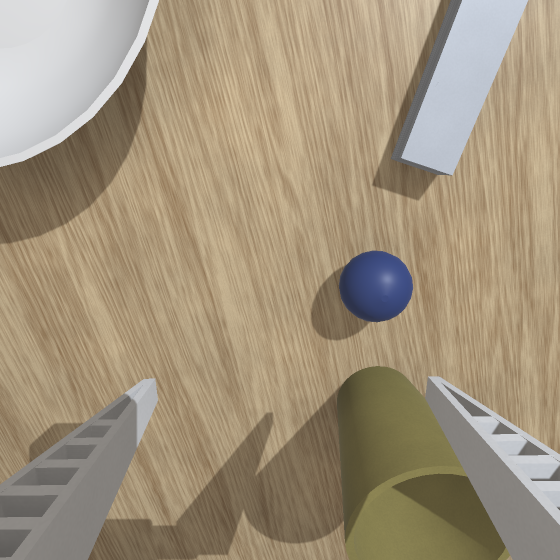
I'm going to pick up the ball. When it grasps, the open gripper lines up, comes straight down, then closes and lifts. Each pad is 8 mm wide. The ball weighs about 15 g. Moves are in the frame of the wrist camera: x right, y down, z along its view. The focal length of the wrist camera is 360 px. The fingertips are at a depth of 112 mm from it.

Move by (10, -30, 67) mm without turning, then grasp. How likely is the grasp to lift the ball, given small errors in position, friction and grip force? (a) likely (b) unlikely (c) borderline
b

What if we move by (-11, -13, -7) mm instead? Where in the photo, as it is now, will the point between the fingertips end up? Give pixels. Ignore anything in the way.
(252, 352)

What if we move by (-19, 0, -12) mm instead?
(223, 401)

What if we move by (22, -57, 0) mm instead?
(362, 205)

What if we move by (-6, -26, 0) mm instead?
(271, 306)
